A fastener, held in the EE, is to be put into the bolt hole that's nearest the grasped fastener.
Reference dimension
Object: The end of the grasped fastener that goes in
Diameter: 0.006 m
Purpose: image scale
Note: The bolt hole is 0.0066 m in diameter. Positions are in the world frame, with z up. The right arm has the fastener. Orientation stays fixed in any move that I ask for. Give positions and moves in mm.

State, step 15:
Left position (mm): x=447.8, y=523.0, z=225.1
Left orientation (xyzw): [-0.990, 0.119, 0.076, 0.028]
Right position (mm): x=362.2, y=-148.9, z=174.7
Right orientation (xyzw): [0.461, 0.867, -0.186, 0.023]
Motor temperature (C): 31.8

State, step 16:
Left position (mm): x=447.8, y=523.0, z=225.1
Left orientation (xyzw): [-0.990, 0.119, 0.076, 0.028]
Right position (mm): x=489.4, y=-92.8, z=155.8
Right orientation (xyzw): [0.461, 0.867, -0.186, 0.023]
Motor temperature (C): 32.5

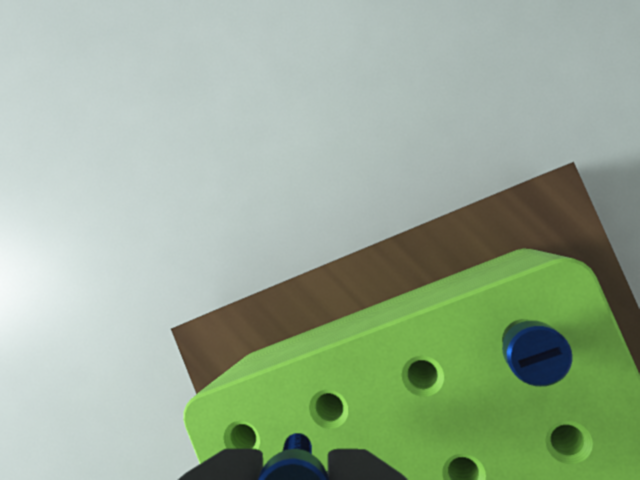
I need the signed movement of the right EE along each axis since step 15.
x=127.2, y=56.1, z=-18.9
